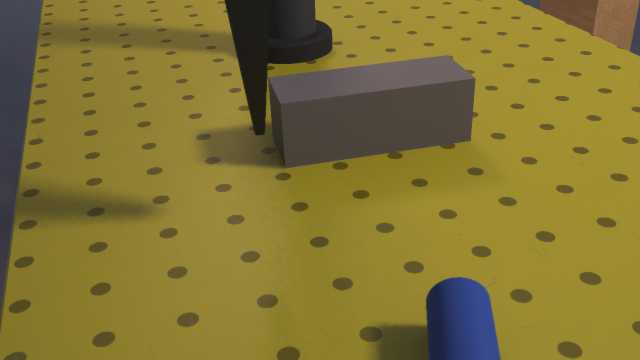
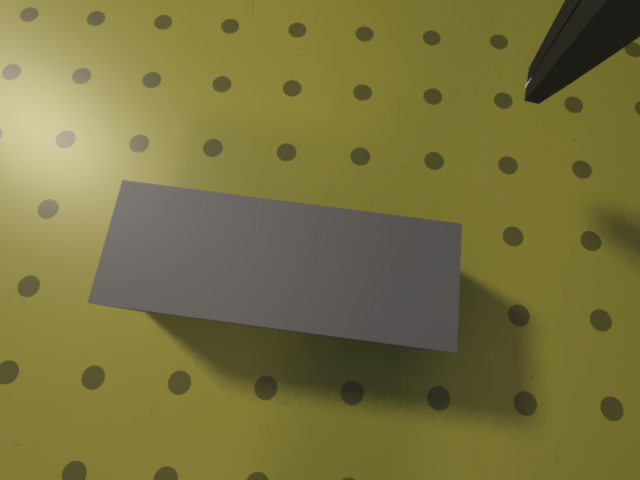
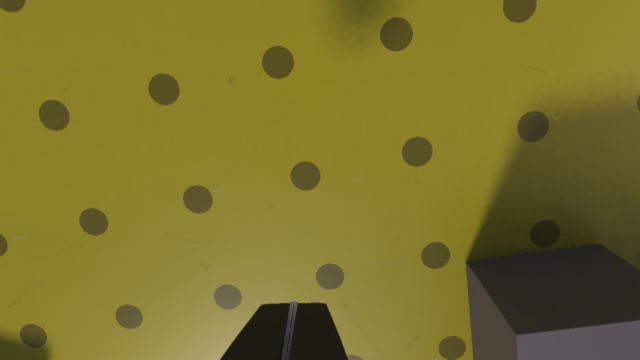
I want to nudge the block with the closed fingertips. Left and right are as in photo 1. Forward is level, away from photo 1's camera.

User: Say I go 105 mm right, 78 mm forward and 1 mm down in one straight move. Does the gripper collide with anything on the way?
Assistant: No.
